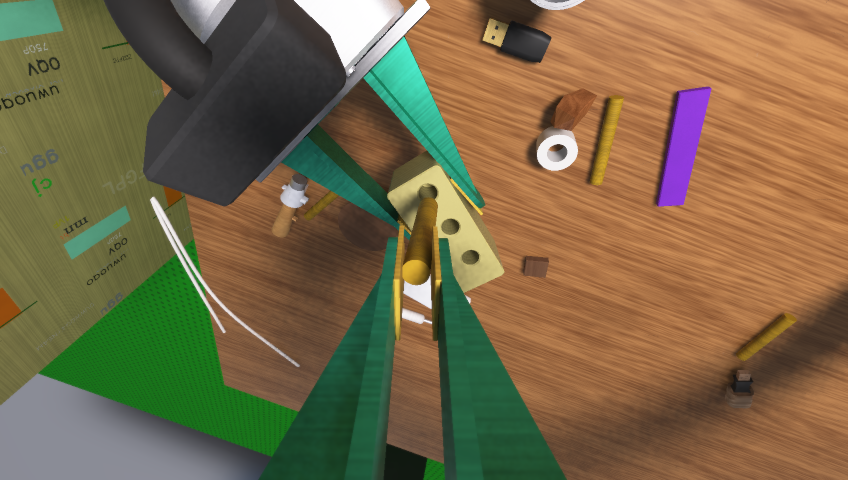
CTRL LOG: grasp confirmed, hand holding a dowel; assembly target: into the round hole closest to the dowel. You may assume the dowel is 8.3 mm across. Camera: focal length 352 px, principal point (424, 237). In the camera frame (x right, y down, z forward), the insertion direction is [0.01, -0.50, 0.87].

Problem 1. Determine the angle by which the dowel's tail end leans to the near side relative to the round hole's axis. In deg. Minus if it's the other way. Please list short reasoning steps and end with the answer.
If it were straight, the dowel would be seen about 25° from end-on
It's seen about 19° from end-on
Its tail end leans 25 - 19 = 6° to the near side, so its leading end points to the far side
Answer: 6

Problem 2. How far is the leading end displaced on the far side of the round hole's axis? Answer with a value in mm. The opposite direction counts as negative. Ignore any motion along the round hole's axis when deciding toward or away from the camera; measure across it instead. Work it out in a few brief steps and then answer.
Leading end at (428, 206), round hole at (427, 193)
Gap along the axis ≈ 20.2 mm
Pushed straight in, it lands at (428, 188)
Its miss has a component of 4.8 px to the near side
Scale that way ≈ 1.9 px/mm
Offset = 4.8 / 1.9 = 2.5 mm
Answer: -2.5

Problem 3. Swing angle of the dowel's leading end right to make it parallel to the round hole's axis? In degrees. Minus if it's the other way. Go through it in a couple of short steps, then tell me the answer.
Leading end at (428, 206)
50 mm back along its center line: (418, 258)
If it were straight, that would be at (428, 273)
The difference has a component of 10.0 px left
At about 3.2 px/mm, that's 10.0 / 3.2 = 3.1 mm
Its tail end leans asin(3.1 / 50) = 4° that way, so its leading end points right
Answer: -4

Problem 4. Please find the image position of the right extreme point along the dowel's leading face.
(437, 206)

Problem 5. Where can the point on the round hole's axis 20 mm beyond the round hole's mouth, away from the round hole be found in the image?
(427, 211)

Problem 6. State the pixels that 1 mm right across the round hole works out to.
2.0

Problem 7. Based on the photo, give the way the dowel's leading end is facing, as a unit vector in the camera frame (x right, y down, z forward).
[0.07, -0.40, 0.91]
